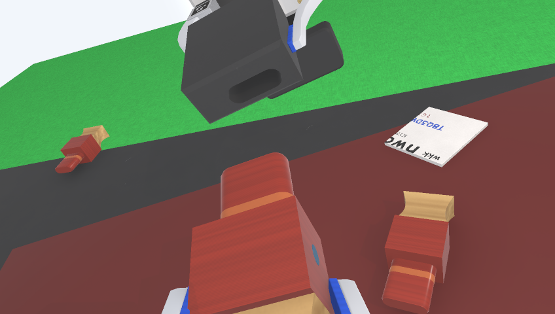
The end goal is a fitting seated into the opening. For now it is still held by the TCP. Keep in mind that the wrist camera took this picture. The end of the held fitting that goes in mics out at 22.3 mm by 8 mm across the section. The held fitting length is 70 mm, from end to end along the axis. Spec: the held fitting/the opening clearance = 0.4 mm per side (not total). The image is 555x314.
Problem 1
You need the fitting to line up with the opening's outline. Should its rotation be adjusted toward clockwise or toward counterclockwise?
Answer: It should be adjusted toward counterclockwise.
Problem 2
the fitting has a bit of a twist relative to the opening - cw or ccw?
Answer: cw
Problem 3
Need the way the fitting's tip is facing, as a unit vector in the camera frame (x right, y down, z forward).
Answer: [-0.09, -0.72, 0.69]
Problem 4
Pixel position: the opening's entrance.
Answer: (254, 86)
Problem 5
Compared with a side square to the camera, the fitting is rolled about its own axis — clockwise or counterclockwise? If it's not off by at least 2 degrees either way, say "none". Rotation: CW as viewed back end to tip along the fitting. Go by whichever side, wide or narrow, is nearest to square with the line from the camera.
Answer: Counterclockwise
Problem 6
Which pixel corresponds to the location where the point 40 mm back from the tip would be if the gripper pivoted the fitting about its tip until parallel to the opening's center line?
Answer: (264, 288)
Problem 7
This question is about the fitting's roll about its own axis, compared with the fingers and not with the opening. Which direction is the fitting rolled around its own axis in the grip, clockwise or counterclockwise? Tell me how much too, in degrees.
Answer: Counterclockwise, 22 degrees
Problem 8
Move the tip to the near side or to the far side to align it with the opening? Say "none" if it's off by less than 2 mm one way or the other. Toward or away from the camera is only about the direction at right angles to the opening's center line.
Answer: none
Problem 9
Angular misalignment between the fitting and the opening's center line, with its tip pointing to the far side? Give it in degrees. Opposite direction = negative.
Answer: 0
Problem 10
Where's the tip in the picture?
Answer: (254, 168)
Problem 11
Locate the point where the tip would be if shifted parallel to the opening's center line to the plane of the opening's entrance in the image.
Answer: (247, 87)
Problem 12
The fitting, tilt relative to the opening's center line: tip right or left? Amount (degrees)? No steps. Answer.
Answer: 0 degrees
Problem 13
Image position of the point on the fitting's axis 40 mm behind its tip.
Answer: (263, 288)
